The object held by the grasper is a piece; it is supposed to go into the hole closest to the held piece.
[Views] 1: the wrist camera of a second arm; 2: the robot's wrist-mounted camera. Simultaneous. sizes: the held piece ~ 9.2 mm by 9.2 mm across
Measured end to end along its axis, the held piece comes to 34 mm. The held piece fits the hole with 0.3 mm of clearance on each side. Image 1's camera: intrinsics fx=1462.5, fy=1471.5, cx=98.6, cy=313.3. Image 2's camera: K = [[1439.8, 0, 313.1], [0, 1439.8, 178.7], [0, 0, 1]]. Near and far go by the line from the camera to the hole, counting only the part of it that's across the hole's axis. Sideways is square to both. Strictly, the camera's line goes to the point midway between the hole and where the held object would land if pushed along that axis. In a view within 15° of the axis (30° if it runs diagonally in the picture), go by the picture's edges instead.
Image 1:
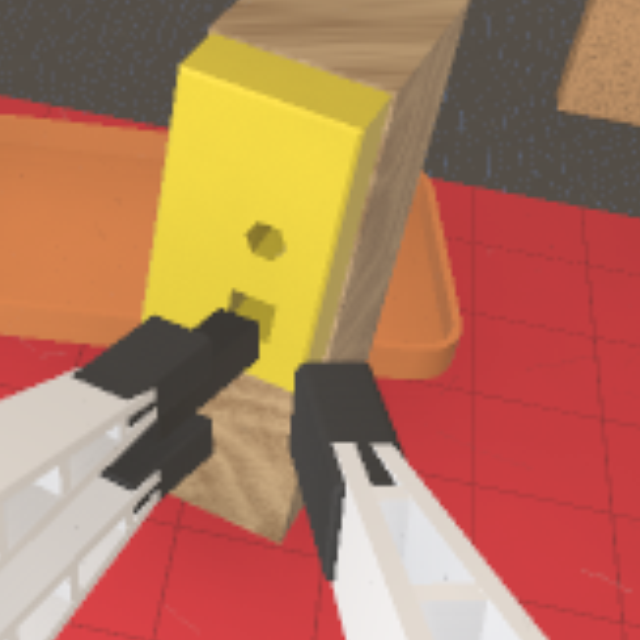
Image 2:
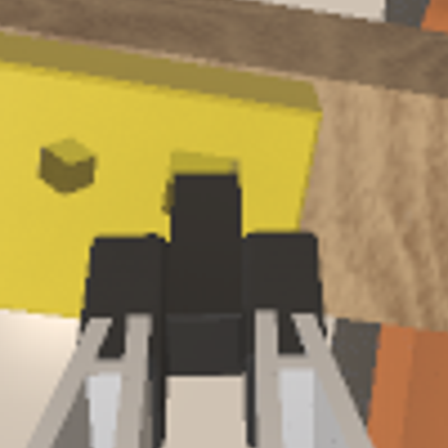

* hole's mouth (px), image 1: (250,316)
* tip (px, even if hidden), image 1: (240,333)
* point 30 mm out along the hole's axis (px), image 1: (186,401)
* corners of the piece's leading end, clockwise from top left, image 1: (222,308), (257,321), (257,357), (223,343)
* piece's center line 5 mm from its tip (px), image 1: (225,344)
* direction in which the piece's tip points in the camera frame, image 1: [0.63, -0.45, 0.63]
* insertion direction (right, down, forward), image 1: [0.47, -0.53, 0.71]
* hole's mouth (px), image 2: (200,186)
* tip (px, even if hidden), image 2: (207,198)
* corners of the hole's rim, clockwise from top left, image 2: (172,149), (240,159), (228,223), (161,213)
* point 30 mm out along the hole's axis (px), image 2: (205,271)
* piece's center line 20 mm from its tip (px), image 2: (206,281)
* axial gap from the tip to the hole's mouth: 4.8 mm
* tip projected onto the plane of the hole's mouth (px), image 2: (207,186)
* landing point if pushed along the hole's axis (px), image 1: (249,320)

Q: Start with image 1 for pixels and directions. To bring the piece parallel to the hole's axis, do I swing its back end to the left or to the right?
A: right

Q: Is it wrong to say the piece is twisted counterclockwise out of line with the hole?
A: No
